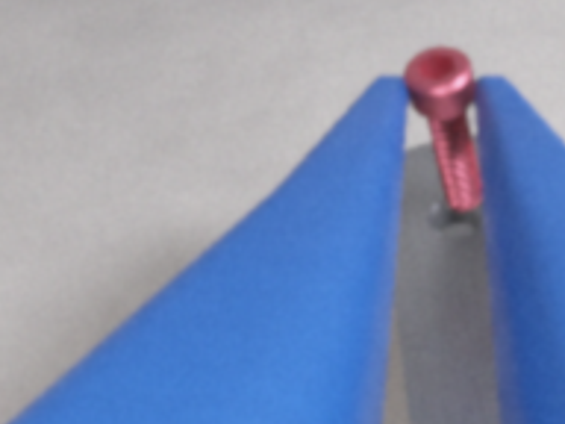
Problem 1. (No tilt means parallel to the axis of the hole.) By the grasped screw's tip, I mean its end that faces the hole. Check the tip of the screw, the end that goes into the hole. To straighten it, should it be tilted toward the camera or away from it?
Toward the camera
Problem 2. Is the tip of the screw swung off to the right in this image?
Yes.
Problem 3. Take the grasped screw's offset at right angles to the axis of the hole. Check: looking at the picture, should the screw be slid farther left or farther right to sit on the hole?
Farther left
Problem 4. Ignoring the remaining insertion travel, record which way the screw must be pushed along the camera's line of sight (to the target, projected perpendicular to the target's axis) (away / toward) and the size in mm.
Toward, 3.8 mm
